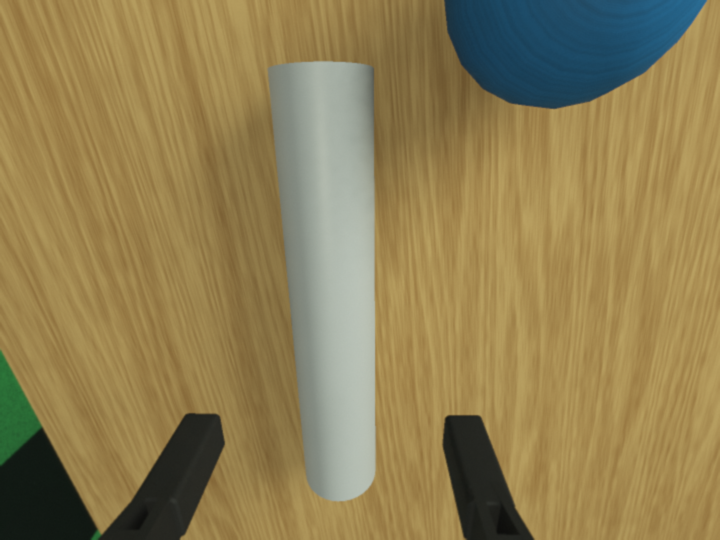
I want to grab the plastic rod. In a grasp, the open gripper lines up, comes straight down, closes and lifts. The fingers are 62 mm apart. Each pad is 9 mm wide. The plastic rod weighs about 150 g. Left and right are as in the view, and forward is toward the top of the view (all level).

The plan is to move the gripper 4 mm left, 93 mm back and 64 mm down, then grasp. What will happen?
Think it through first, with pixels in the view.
Open fingertips: (281, 474) and (398, 475)
Their height above the table: 12 mm
Way in: clear.
Between the pads: nothing. They close 6 mm to the side of it.
Answer: The fingers miss it, and close on air.

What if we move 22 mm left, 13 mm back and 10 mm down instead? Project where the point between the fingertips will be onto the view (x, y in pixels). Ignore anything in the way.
(269, 437)

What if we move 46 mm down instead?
(342, 341)

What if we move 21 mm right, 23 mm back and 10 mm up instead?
(407, 523)

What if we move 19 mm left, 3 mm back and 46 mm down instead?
(295, 346)
